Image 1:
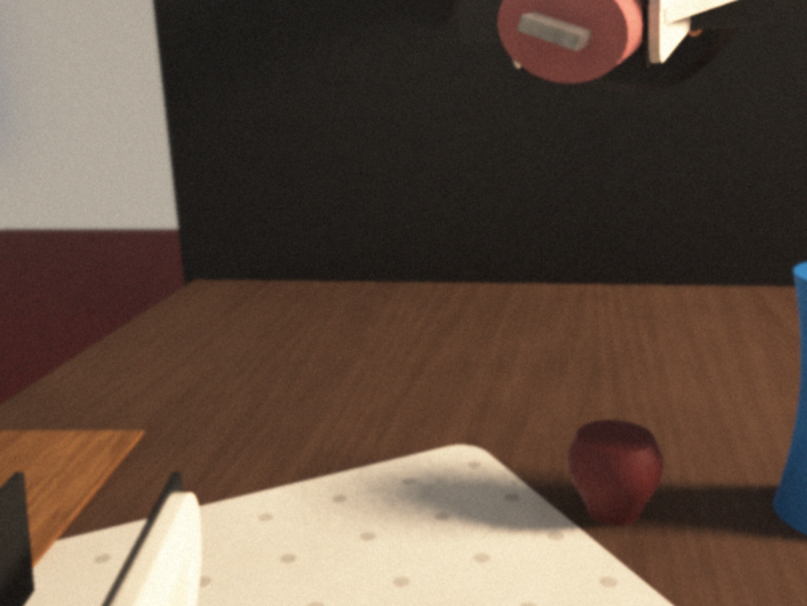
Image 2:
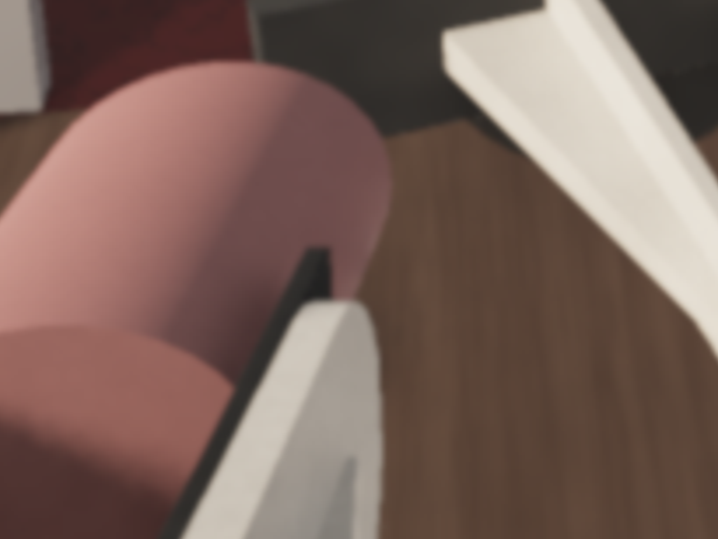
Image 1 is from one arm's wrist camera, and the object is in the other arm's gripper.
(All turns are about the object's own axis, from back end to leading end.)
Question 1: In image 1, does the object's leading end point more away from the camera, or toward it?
toward
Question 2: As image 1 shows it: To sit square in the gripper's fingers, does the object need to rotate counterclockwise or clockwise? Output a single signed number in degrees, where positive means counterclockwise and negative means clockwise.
21.0
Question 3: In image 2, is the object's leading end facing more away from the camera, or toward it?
away
